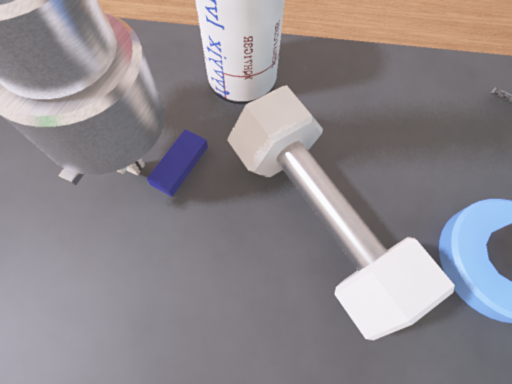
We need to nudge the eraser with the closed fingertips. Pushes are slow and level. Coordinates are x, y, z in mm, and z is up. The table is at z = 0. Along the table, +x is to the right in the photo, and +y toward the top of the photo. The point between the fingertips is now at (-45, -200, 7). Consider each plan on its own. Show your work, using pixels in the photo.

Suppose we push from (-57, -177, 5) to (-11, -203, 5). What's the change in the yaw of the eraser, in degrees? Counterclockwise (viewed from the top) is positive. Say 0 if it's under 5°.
Center of mass: (178, 162)
Path: (126, 144) to (176, 171)
Looking along the push, its line passes 8 mm right of the center of mass.
Pushing on the right turns it counterclockwise.
Answer: 30

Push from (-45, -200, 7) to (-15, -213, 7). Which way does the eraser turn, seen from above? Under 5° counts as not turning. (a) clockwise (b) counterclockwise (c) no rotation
Center of mass: (178, 162)
Path: (136, 167) to (170, 182)
Looking along the push, its line passes 19 mm right of the center of mass.
Pushing on the right turns it counterclockwise.
Answer: b

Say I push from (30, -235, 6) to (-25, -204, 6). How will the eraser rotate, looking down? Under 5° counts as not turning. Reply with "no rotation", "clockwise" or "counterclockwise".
Center of mass: (178, 162)
Path: (224, 207) to (159, 172)
Looking along the push, its line passes 16 mm left of the center of mass.
Pushing on the left turns it clockwise.
Answer: clockwise

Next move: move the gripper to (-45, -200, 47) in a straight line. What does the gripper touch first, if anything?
Path of the gripper's tip: (136, 167) to (118, 141)
Height above the table: 7 mm to 47 mm
Nothing is in the way.
Answer: Nothing

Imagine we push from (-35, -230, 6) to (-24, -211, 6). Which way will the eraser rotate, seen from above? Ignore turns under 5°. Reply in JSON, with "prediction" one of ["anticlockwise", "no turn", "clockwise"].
Center of mass: (178, 162)
Path: (143, 202) to (160, 179)
Looking along the push, its line passes 4 mm left of the center of mass.
That leaves almost no lever to turn it.
Answer: {"prediction": "no turn"}

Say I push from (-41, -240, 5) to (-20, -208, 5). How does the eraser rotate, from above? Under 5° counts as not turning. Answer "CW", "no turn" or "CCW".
Center of mass: (178, 162)
Path: (134, 213) to (165, 177)
The line of the push goes through the center of mass.
That leaves almost no lever to turn it.
Answer: no turn

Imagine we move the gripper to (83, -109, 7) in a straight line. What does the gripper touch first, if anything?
Path of the gripper's tip: (136, 167) to (285, 84)
Height above the table: 7 mm to 7 mm
After 25 mm, a finger hits the eraser at (163, 156).
Answer: The eraser

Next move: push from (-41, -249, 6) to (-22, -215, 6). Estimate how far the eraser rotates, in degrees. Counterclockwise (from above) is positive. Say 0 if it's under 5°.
Center of mass: (178, 162)
Path: (132, 225) to (161, 185)
The line of the push goes through the center of mass.
That leaves almost no lever to turn it.
Answer: 0
